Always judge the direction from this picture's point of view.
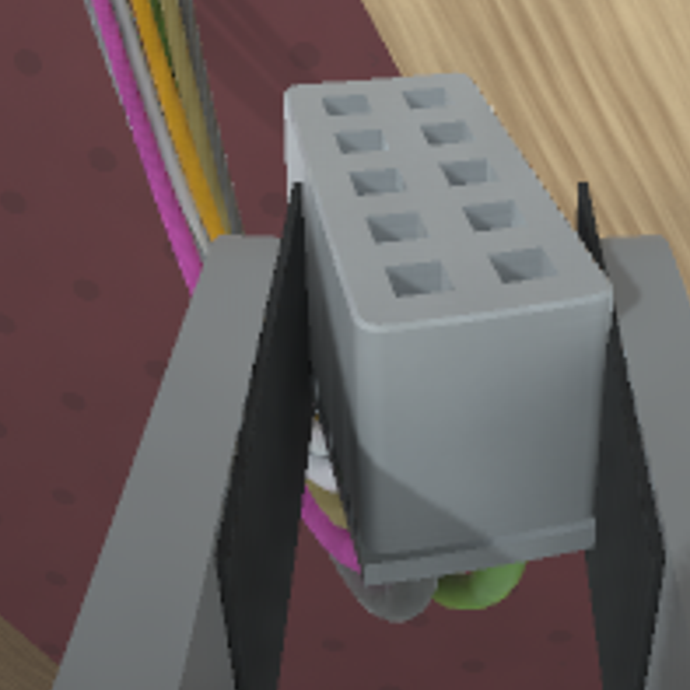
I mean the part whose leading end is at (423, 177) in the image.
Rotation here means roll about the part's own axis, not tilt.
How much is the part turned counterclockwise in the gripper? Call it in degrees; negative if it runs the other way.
13.4
